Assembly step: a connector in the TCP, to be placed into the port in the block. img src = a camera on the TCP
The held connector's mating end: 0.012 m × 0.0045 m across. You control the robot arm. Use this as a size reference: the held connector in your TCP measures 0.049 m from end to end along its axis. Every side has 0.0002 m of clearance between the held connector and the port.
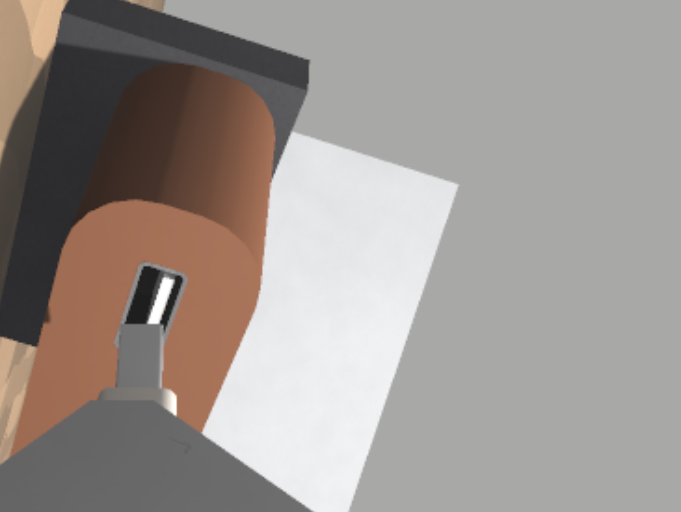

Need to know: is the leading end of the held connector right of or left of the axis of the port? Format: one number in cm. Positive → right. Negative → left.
0.0
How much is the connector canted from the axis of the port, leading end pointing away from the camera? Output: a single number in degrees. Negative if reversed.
-2
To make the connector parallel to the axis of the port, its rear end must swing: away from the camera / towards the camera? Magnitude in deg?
Towards, 2°
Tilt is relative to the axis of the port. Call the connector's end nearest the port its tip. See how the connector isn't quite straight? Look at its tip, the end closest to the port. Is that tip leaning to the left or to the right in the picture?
Left
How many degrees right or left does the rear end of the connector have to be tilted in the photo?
7° left.
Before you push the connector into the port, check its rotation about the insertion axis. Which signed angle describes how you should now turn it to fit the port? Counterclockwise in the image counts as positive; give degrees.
-15°
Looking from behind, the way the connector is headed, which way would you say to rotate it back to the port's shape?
Clockwise.
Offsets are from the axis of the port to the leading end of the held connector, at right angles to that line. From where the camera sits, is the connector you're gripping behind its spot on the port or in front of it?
In front
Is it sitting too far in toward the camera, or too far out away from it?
Too far in toward the camera
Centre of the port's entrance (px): (149, 312)
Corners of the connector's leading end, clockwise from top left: (120, 322), (163, 322), (161, 406), (121, 405)
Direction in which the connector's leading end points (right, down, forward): [0.05, -0.69, 0.72]
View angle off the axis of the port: 36°
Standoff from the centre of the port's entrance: 1.3 cm
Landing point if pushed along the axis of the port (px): (156, 299)
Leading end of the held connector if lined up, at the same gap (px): (134, 378)
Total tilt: 7°
